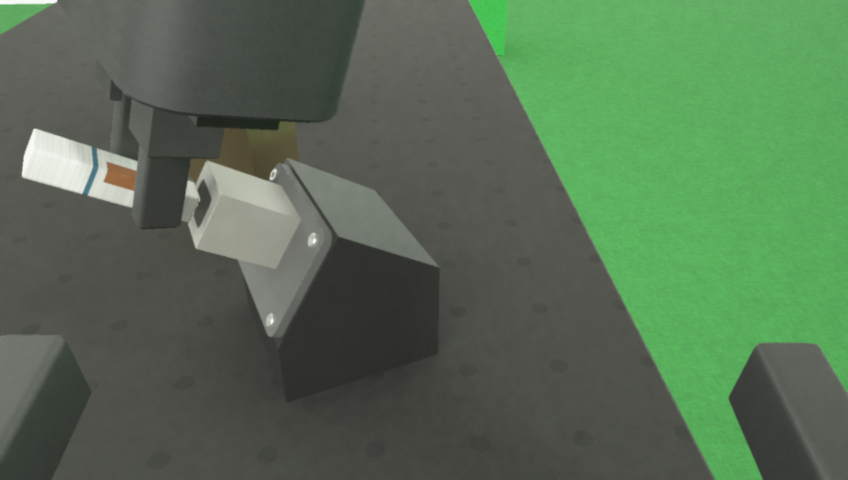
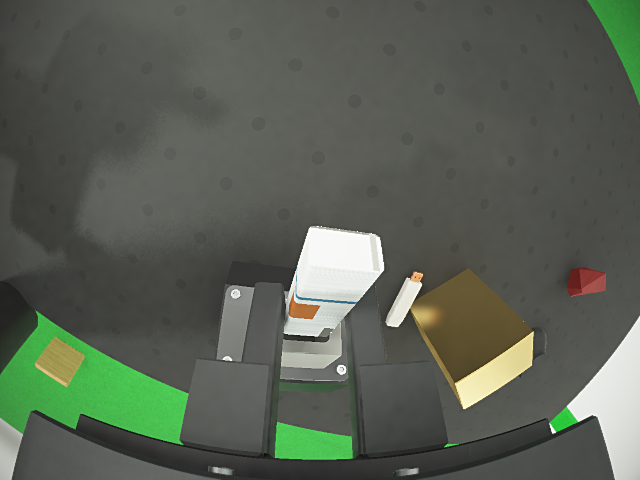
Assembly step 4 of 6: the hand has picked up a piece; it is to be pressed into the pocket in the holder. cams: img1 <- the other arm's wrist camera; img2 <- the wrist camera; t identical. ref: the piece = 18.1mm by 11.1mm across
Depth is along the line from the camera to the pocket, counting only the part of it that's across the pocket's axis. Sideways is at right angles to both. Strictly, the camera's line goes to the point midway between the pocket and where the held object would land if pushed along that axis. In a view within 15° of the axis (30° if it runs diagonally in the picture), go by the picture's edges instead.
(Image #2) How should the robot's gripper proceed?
It's lined up and straight, so slide it straight in.
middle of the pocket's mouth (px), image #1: [200, 202]
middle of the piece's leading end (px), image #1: [190, 200]
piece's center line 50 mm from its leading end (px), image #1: [40, 156]
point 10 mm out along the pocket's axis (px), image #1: [174, 194]
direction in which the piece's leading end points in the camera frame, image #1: [0.77, 0.26, 0.59]
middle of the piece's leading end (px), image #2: [306, 322]
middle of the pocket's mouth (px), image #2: [305, 325]
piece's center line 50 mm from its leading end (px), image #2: [342, 256]
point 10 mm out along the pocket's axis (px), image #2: [309, 317]
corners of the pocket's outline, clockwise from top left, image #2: [281, 308], [329, 313], [329, 342], [279, 339]
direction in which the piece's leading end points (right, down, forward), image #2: [-0.22, 0.56, 0.80]
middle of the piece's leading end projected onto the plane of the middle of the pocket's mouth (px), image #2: [304, 325]
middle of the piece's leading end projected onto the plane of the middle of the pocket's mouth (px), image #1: [200, 203]
